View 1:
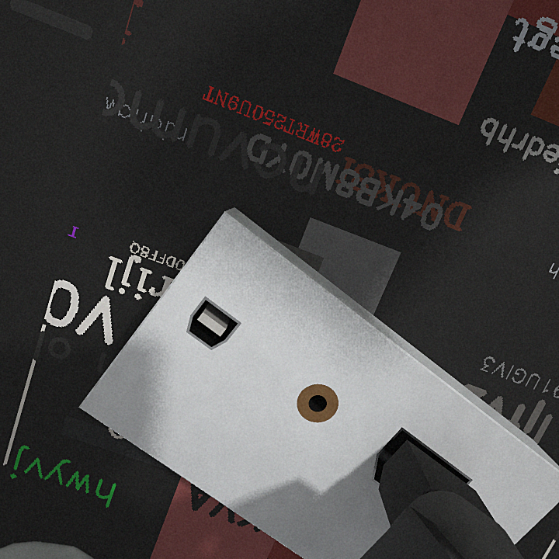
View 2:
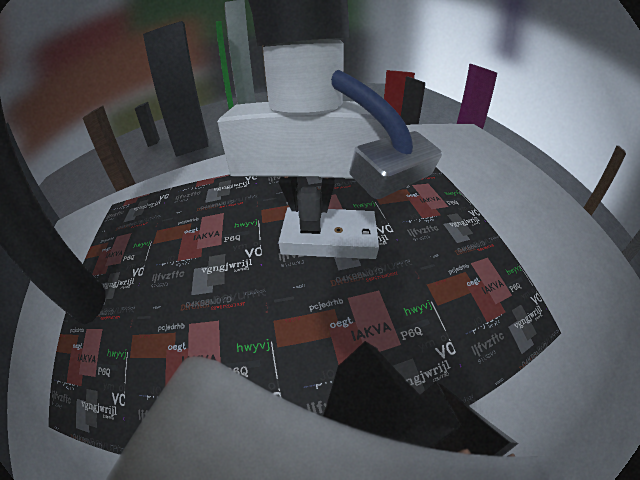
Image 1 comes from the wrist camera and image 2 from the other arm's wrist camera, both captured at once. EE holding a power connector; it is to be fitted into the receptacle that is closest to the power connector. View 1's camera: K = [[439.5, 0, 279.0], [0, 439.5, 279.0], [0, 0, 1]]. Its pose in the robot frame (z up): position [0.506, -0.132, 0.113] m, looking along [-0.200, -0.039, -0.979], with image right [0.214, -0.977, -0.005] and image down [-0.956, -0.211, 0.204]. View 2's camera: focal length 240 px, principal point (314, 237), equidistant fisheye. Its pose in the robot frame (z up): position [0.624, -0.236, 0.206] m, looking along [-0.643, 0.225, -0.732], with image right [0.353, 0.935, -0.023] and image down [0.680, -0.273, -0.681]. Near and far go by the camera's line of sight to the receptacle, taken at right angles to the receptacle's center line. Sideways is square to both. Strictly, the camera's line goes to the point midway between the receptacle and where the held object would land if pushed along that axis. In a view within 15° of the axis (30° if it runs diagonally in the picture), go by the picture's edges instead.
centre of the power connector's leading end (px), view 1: (421, 485)
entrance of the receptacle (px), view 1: (416, 475)
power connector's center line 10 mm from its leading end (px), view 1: (436, 517)
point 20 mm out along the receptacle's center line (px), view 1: (447, 542)
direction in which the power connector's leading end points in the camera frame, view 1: [0.00, -0.21, 0.98]
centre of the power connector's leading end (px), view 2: (310, 226)
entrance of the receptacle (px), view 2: (310, 228)
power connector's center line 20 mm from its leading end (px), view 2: (309, 212)
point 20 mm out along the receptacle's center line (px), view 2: (310, 215)
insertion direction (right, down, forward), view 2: [0.02, 0.68, 0.73]
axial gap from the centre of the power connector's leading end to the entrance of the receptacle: 4 mm
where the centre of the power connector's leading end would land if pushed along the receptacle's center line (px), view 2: (310, 228)
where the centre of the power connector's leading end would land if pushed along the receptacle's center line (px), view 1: (416, 475)
